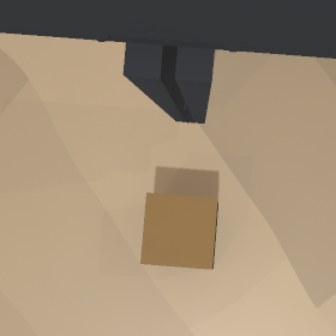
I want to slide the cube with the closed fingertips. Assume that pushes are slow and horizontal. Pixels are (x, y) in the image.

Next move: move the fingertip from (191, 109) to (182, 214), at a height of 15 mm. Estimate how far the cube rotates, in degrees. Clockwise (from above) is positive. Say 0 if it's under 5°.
0
